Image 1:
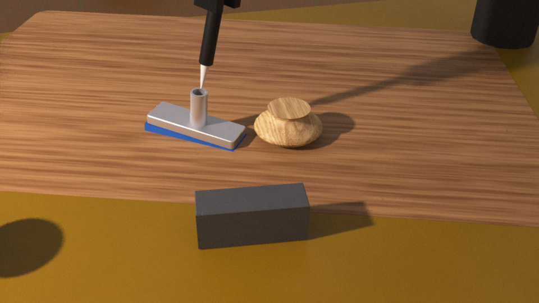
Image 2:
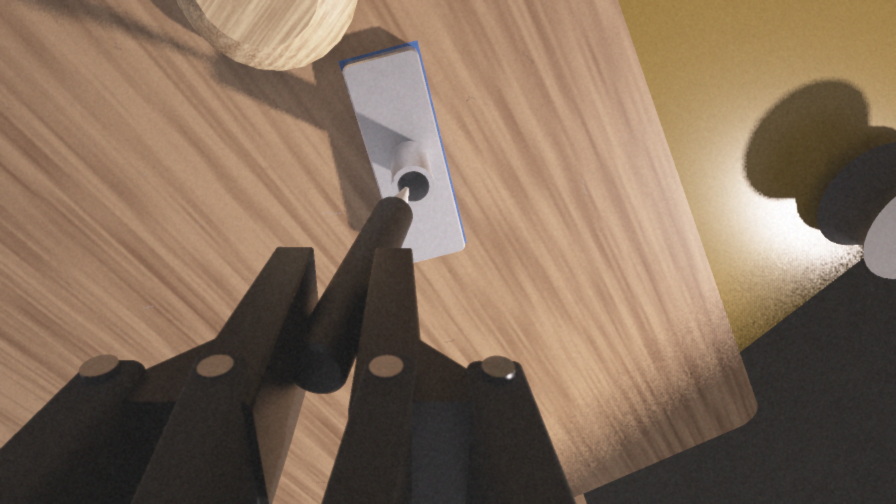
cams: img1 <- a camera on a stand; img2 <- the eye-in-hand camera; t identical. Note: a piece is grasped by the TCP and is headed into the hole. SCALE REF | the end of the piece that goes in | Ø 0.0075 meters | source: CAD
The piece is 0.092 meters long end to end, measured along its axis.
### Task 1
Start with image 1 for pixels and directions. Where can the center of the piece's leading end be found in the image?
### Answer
[201, 88]
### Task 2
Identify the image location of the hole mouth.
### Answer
[199, 92]
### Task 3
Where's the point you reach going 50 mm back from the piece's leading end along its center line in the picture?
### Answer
[211, 27]
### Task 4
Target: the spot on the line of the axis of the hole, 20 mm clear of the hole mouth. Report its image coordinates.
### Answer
[199, 69]
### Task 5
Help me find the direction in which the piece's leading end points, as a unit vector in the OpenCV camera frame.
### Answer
[-0.22, 0.87, 0.44]
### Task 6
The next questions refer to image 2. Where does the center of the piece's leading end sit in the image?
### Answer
[406, 189]
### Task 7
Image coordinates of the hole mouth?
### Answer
[413, 186]
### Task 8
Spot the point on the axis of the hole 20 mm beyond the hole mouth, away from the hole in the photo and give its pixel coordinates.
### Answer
[416, 210]
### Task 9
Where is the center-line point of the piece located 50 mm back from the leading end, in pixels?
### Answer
[370, 259]
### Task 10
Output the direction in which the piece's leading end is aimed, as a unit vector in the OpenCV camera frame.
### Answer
[0.11, -0.45, 0.89]
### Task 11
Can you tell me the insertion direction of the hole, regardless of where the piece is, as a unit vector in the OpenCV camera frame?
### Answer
[-0.09, -0.46, 0.88]
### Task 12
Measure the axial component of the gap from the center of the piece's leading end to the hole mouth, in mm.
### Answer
3 mm
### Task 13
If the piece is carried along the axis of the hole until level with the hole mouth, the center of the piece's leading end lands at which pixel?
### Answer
[406, 186]
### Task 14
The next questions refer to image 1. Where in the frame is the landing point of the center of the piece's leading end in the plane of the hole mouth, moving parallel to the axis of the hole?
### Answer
[201, 91]
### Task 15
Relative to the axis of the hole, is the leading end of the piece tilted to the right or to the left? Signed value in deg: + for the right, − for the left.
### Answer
-8
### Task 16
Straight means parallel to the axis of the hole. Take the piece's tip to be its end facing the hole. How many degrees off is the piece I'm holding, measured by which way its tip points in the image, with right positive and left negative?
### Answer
-8°
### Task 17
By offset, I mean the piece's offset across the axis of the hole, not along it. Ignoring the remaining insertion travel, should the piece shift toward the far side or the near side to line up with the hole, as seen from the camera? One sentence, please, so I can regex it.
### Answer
It should shift toward the near side.
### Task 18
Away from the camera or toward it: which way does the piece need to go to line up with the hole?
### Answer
toward
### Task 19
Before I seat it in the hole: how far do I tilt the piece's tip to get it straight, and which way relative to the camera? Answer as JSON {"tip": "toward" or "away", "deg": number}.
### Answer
{"tip": "away", "deg": 9}
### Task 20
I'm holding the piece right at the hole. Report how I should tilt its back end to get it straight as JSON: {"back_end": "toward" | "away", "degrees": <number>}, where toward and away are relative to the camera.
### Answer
{"back_end": "toward", "degrees": 9}
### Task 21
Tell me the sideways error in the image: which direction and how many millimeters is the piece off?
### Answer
Right, 2 mm
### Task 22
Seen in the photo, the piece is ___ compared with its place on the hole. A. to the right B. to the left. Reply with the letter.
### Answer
A
